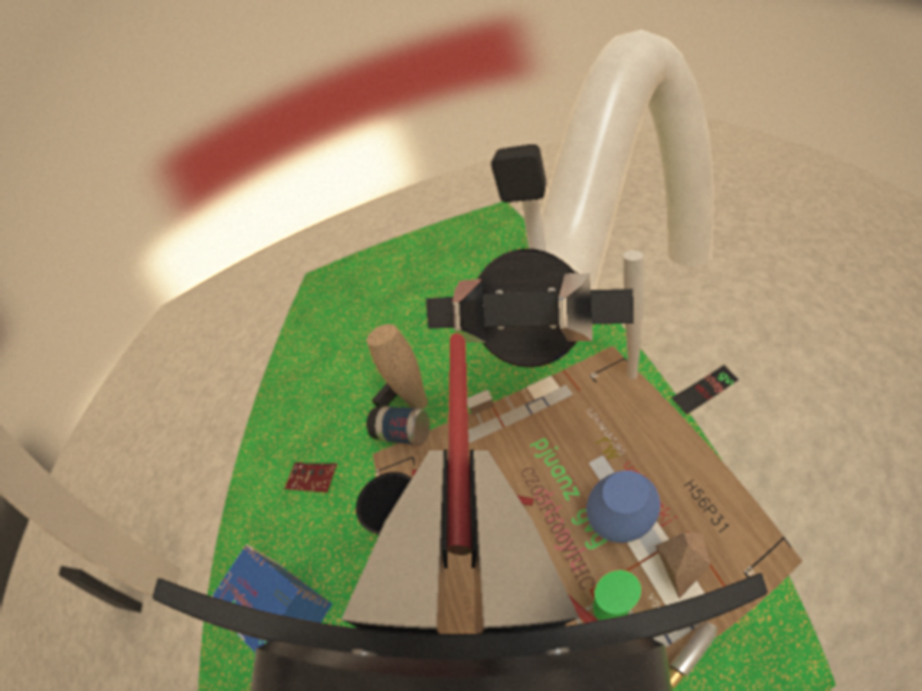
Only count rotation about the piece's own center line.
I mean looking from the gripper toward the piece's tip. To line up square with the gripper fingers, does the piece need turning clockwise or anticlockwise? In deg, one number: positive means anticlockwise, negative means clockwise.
-16
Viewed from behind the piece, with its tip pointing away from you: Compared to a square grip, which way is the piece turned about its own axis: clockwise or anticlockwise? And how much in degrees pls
16° anticlockwise
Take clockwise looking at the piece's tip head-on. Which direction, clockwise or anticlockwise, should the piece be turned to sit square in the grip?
anticlockwise
